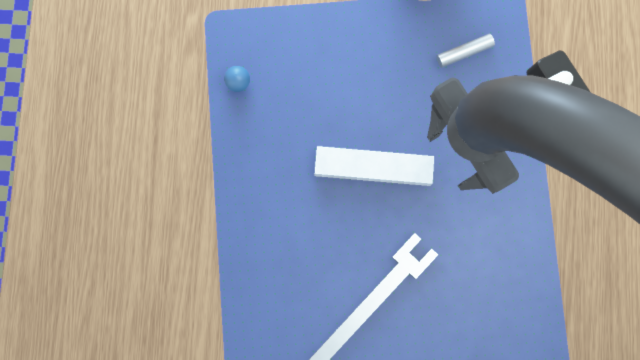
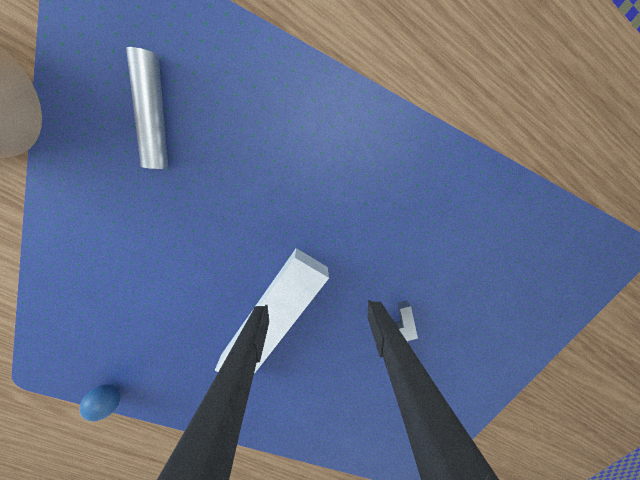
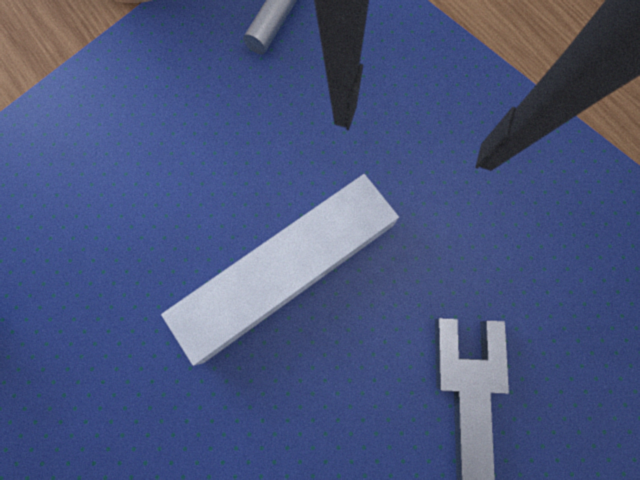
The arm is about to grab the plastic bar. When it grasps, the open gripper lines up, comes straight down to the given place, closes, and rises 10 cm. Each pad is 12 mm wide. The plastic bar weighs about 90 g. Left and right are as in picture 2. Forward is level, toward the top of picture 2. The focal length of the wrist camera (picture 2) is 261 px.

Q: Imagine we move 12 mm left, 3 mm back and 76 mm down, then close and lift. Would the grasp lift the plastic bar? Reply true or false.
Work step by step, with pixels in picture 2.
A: Open fingertips: (268, 261) and (335, 258)
Their height above the table: 10 mm
Way in: clear.
The fingers overlap it by 11 mm from their tips.
They meet a corner or a slope.
That's too steep for friction to hold.
Answer: false
